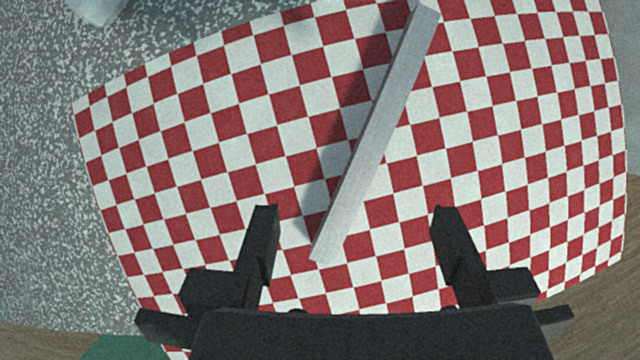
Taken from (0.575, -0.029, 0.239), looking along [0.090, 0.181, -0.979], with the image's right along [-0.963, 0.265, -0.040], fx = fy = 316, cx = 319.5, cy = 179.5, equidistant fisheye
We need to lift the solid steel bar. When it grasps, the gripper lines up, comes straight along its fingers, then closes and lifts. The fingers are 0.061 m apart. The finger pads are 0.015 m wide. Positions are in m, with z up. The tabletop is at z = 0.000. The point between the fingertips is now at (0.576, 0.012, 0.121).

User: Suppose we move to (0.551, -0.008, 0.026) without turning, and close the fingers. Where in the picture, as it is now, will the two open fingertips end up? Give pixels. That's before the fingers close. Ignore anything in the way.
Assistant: (330, 137) and (418, 139)

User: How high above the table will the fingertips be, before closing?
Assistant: 0.026 m

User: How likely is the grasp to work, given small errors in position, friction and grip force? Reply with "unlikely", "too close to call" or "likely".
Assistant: unlikely

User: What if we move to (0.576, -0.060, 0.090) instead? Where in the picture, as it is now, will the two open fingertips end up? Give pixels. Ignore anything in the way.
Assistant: (248, 56) and (376, 55)

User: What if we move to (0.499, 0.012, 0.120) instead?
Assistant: (465, 168) and (573, 171)

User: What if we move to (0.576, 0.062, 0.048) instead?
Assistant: (320, 253) and (411, 252)

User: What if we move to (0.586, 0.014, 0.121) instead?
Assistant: (257, 229) and (408, 231)
